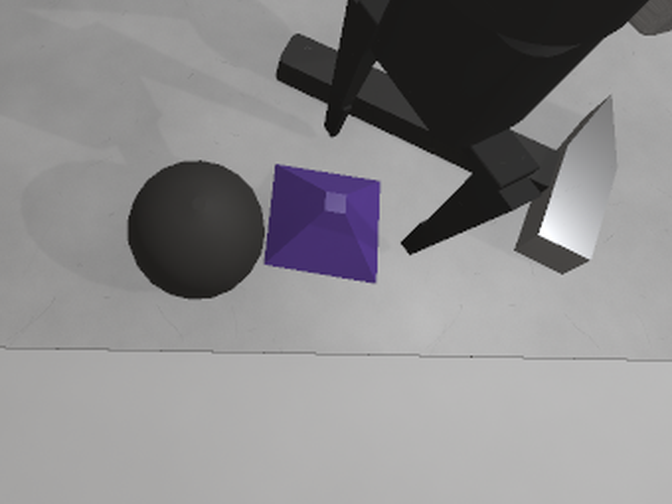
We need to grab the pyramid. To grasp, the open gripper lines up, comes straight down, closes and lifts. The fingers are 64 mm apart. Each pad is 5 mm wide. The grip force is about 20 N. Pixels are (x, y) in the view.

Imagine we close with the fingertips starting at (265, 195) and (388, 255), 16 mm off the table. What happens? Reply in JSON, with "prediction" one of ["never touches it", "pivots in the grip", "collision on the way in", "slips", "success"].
{"prediction": "slips"}
